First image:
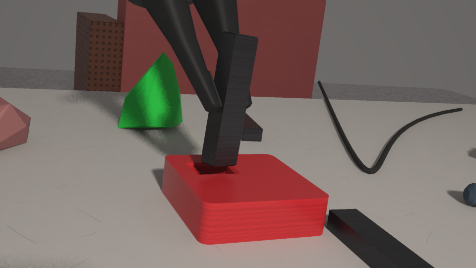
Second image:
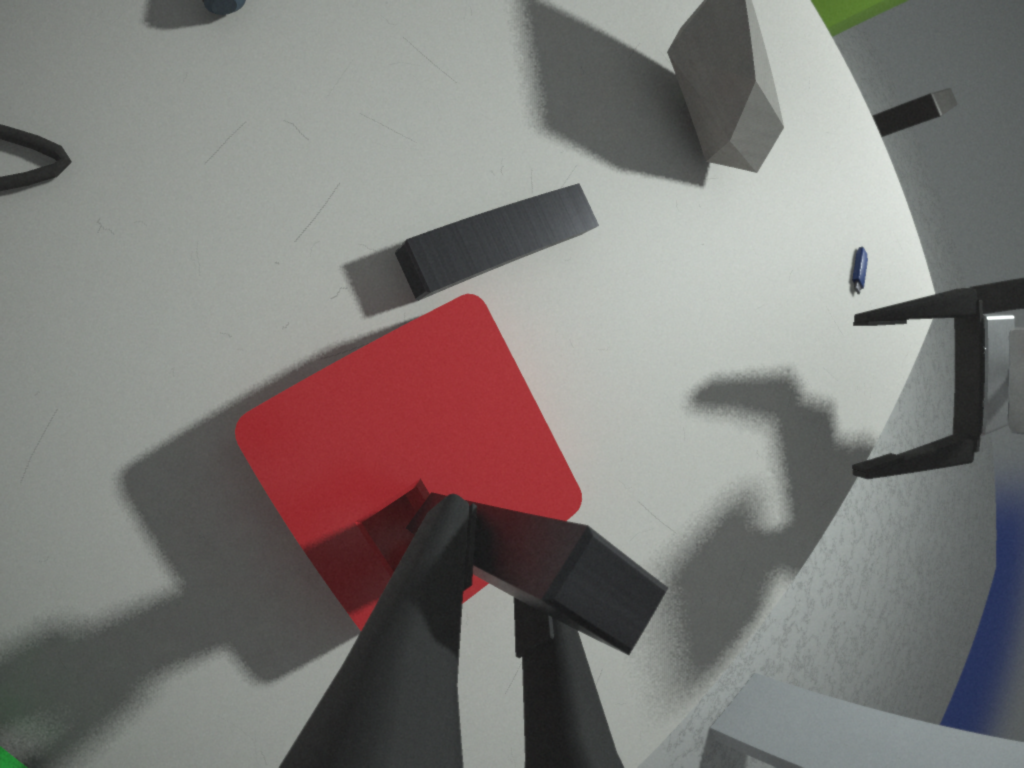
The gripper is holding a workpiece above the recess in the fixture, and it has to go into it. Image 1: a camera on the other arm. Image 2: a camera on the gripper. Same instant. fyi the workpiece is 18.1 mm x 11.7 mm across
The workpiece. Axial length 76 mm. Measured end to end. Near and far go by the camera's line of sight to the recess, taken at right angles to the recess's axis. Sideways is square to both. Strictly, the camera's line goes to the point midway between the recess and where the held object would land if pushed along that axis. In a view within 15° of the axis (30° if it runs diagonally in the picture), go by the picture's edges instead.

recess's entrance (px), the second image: (414, 542)
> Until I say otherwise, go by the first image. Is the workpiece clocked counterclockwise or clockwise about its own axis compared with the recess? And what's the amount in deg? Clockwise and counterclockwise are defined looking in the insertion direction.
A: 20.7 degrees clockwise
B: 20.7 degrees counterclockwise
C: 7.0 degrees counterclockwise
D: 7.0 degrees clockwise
B
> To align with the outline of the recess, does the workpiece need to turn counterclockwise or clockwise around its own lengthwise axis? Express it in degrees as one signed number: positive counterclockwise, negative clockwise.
-20.7
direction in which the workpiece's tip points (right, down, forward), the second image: [-0.42, 0.13, 0.90]
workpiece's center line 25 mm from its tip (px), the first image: (225, 122)
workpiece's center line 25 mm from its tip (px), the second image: (477, 543)
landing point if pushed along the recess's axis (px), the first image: (217, 172)
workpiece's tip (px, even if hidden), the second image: (444, 529)
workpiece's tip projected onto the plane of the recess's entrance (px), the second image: (437, 526)
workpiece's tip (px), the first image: (218, 164)
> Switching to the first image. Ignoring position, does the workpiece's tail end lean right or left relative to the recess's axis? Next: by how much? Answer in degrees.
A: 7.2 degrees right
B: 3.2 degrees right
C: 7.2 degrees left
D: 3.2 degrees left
B
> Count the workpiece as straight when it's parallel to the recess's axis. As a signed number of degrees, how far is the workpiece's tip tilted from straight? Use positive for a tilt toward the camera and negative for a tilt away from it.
+4.1°
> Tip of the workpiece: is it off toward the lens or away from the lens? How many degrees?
Toward the lens, 4.1°
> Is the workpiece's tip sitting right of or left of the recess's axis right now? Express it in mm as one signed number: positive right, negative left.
+3
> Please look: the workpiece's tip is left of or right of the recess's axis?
right
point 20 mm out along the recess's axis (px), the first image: (216, 136)
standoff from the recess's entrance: 5 mm
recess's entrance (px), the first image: (212, 168)
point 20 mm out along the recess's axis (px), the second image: (441, 558)
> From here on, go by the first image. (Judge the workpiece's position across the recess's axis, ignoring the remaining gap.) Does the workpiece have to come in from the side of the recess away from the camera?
No
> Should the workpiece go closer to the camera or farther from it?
Farther
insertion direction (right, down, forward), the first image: [-0.12, 0.96, 0.25]
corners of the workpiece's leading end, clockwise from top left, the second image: (431, 497), (477, 531), (456, 560), (409, 526)
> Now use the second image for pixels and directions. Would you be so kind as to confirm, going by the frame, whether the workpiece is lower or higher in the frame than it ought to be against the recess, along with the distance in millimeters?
Higher, 7 mm
